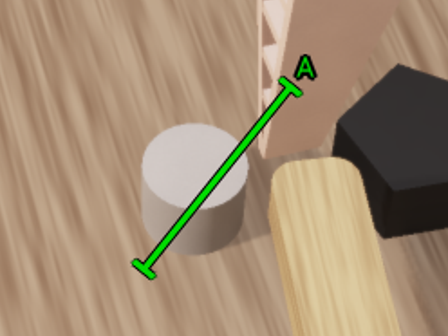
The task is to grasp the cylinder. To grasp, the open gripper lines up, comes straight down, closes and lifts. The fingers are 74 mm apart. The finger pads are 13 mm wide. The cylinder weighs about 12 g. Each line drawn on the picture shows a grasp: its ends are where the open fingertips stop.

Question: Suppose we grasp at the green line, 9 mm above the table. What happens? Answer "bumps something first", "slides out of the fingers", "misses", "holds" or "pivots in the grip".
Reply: holds
